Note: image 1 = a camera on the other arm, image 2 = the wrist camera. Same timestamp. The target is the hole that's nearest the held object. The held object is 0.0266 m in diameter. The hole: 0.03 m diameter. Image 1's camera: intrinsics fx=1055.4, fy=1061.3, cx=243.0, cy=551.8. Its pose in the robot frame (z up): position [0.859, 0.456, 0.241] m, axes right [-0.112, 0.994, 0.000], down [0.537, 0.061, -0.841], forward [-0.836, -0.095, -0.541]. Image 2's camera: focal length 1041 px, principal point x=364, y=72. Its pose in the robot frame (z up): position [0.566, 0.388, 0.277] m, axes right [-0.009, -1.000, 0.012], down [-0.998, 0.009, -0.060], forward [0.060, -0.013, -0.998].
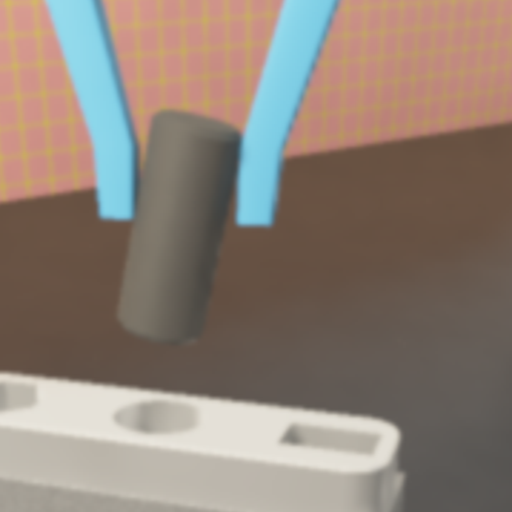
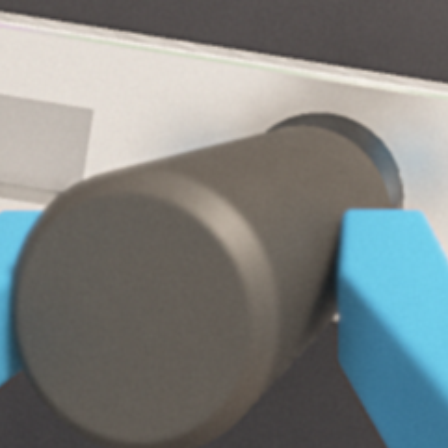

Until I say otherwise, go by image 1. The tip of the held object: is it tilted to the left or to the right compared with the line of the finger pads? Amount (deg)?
Left, 12 deg
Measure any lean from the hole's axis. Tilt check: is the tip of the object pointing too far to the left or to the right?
left
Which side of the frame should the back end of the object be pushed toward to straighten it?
Left
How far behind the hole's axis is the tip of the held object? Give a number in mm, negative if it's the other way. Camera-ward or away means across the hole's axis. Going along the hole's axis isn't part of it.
-1
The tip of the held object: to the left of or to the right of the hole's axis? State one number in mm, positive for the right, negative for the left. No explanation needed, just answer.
0
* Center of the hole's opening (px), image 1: x=159, y=416
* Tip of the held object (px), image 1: x=159, y=330
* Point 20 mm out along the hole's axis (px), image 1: x=158, y=356
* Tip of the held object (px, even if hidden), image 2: x=305, y=214
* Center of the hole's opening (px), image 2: x=318, y=197
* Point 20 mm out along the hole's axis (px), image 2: x=313, y=214
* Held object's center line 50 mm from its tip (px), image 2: x=179, y=289
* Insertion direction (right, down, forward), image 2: [0.00, -0.02, 1.00]
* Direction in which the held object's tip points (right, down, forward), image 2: [0.20, -0.02, 0.98]
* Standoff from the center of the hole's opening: 29 mm
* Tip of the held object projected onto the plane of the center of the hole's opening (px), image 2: x=315, y=189
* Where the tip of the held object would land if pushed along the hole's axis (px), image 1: x=160, y=418
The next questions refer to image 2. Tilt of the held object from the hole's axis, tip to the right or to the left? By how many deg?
Right, 12 deg
